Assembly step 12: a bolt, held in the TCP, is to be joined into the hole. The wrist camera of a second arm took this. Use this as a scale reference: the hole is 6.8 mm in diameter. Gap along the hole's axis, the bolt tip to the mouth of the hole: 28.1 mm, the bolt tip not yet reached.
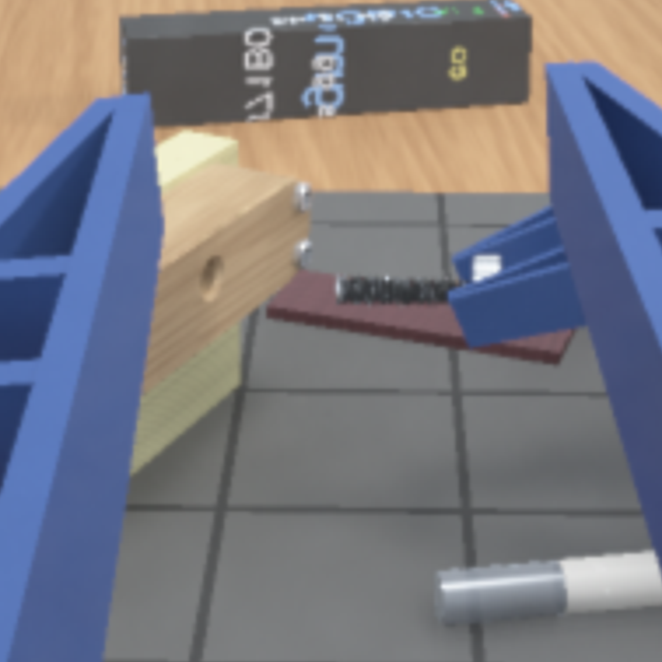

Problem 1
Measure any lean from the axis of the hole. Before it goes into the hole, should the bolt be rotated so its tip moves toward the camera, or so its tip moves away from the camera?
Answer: It should be rotated so its tip moves away from the camera.
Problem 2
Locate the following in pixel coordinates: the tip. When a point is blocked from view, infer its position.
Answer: [337, 289]
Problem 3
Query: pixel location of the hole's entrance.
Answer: [212, 278]
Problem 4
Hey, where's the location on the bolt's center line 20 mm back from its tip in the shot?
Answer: [440, 292]
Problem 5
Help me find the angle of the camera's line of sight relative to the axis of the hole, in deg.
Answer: 62°
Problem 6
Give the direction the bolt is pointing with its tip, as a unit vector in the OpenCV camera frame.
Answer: [-1.00, -0.01, 0.08]
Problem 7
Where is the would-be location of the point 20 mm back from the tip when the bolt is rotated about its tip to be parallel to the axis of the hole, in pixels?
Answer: [431, 310]
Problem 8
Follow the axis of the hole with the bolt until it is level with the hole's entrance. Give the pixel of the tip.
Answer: [213, 262]
